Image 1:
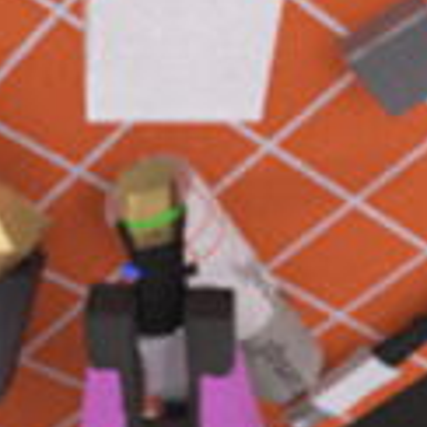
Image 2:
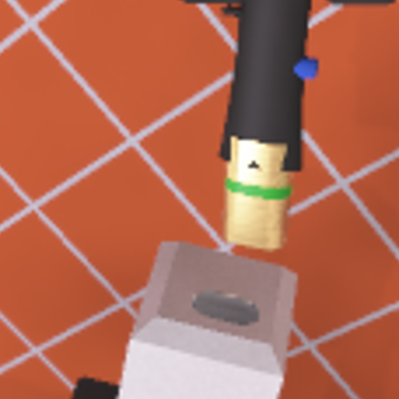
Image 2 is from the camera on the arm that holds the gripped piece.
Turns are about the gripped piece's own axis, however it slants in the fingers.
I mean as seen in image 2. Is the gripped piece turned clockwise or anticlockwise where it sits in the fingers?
Clockwise
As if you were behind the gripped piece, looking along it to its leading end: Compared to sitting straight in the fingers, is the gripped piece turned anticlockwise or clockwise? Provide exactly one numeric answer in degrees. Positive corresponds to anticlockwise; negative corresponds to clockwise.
-23
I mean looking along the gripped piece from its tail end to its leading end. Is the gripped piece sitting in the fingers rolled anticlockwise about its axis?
No
